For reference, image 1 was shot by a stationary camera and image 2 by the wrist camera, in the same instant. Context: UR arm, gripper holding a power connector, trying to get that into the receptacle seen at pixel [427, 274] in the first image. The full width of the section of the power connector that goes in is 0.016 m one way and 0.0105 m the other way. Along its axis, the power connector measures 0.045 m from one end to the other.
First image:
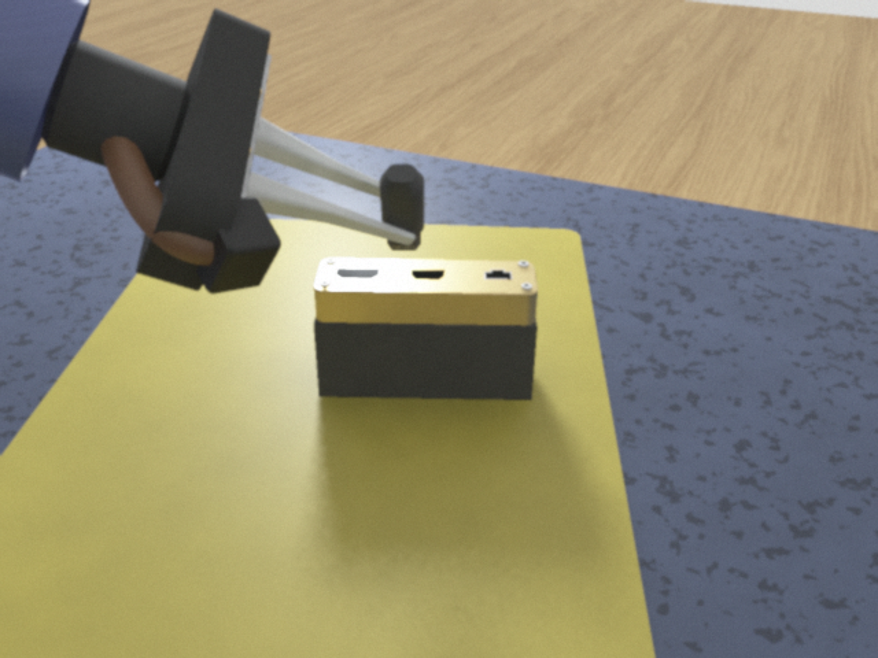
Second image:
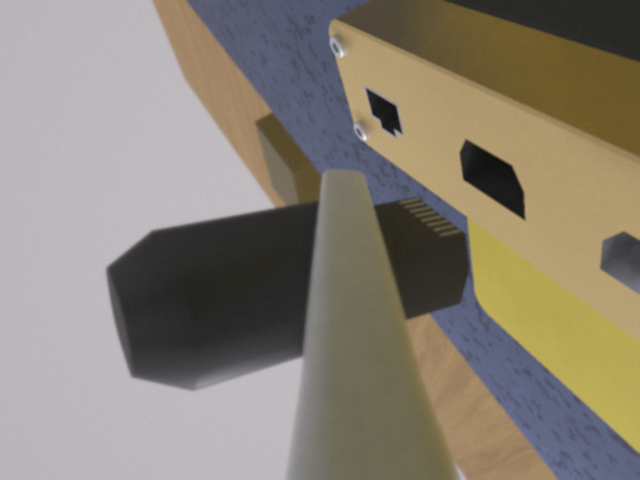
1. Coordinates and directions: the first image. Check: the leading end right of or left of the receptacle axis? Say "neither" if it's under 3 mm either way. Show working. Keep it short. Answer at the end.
Leading end at (404, 242), receptacle at (427, 274)
Gap along the axis ≈ 19.8 mm
Pushed straight in, it lands at (404, 279)
Its miss has a component of 23.2 px left
Scale that way ≈ 2.07 px/mm
Offset = 23.2 / 2.07 = 11.2 mm
Answer: left

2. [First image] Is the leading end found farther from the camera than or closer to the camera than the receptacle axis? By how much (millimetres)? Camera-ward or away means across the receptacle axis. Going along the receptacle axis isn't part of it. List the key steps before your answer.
The first image: leading end at (404, 242), receptacle at (427, 274)
The second image: leading end at (434, 244), receptacle at (490, 176)
Let g be the gap along the axis, d the offset away from the first image's camera, and s the offset to the right in the first image
s ≈ -11.2 mm
In the first image it looks 15.0 mm out along the axis: 0.88 g + 0.47 d + 0.01 s = 15.0
In the second image it looks 4.2 mm across the axis (down is positive): 0.72 d - 0.7 s = 4.2
Solving: g = 19.9 mm, d = -5.1 mm
Answer: closer, 5.1 mm

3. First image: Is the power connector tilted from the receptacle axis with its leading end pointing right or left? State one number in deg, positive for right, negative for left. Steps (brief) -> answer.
Leading end at (404, 242)
30 mm back along its center line: (402, 197)
If it were straight, that would be at (403, 182)
The difference has a component of 0.8 px left
At about 2.25 px/mm, that's 0.8 / 2.25 = 0.4 mm
Its tail end leans asin(0.4 / 30) = 1° that way, so its leading end points right
Answer: 1

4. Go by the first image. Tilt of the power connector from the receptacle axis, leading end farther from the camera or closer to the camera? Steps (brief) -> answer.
If it were straight, the power connector would be seen about 64° from end-on
It's seen about 41° from end-on
Its tail end leans 64 - 41 = 23° closer to the camera, so its leading end points farther from the camera
Answer: farther
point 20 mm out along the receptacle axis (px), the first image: (427, 237)
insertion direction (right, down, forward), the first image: [-0.01, 0.85, 0.52]
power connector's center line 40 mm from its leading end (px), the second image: (165, 310)
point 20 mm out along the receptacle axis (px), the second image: (397, 233)
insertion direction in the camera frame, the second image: [0.84, -0.51, 0.18]
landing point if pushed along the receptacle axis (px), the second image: (536, 179)

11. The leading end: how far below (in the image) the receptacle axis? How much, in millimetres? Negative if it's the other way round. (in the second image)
4.5

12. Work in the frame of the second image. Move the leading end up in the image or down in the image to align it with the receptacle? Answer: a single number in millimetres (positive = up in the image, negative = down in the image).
4.5
